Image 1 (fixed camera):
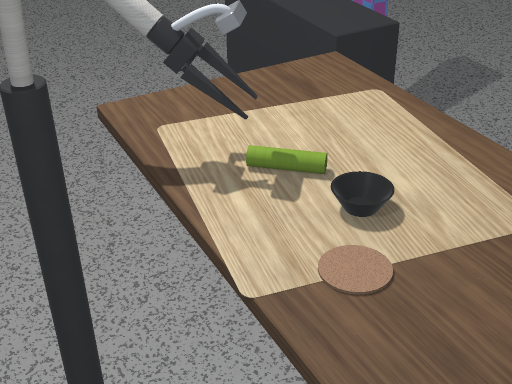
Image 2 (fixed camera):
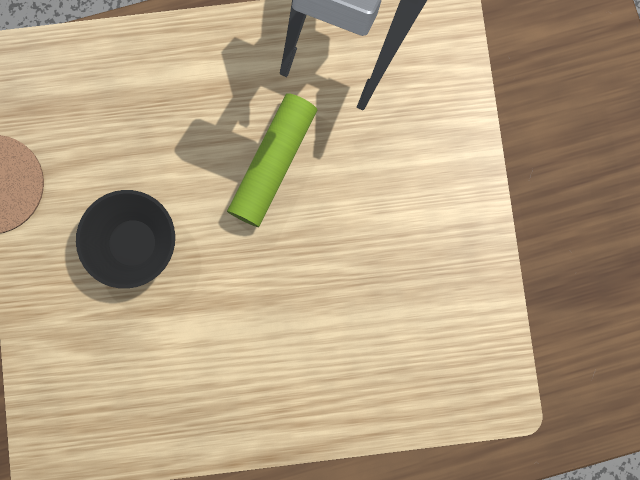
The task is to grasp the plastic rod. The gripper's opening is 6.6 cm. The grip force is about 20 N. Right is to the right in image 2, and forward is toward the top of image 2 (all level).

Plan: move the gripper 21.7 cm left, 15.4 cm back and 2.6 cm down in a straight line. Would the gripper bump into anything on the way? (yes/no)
no
